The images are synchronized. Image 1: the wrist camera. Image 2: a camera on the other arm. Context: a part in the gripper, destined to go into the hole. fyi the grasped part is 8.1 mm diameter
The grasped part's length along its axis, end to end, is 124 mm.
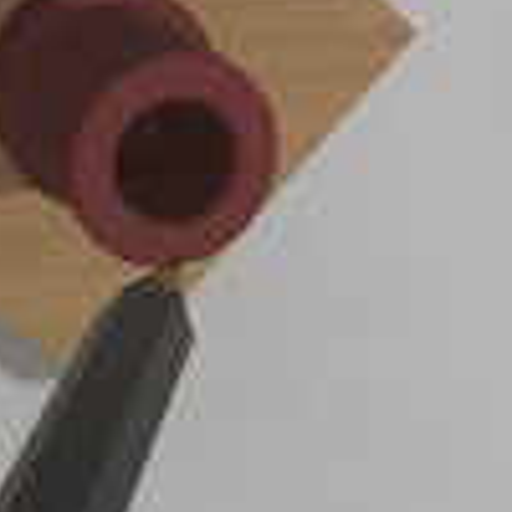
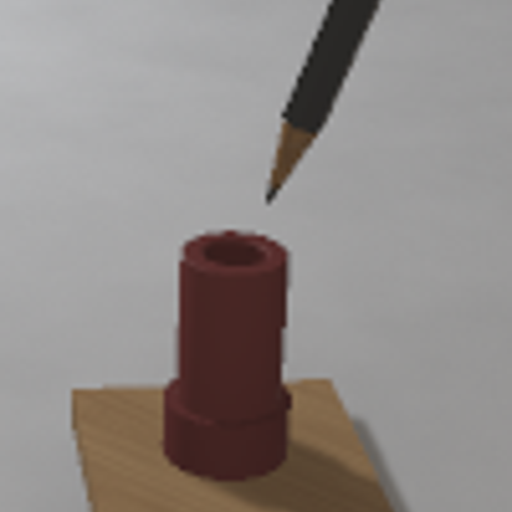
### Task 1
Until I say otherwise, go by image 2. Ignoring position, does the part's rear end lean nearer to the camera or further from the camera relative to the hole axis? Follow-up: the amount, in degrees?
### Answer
nearer, 13 degrees

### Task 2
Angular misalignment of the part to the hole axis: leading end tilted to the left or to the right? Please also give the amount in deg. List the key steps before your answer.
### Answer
Leading end at [267, 203]
30 mm back along its center line: [326, 67]
If it were straight, that would be at [277, 41]
The difference has a component of 50.5 px to the right
At about 5.88 px/mm, that's 50.5 / 5.88 = 8.6 mm
Its rear end leans asin(8.6 / 30) = 17° that way, so its leading end points to the left
So: left, 17 degrees

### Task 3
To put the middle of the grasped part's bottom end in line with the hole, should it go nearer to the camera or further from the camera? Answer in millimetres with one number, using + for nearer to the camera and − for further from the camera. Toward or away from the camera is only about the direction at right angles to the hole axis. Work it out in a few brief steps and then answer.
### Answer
Image 2: leading end at [267, 203], hole at [235, 252]
Image 1: leading end at [176, 260], hole at [174, 163]
Let g be the gap along the axis, d the offset away from image 2's camera, and s the offset to the right in image 2
s ≈ 5.1 mm
In image 2 it looks 8.9 mm out along the axis: 0.92 g + 0.4 d = 8.9
In image 1 it looks 6.1 mm out along the axis: 0.33 g + 0.93 d - 0.14 s = 6.1
Solving: g = 7.7 mm, d = 4.6 mm
So: 4.6
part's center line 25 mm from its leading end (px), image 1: [133, 352]
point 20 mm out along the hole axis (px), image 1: [233, 220]
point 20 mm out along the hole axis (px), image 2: [241, 146]
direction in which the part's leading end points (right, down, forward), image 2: [-0.31, 0.72, 0.62]
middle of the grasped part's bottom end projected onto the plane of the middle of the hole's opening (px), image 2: [264, 243]
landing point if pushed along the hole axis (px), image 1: [156, 237]
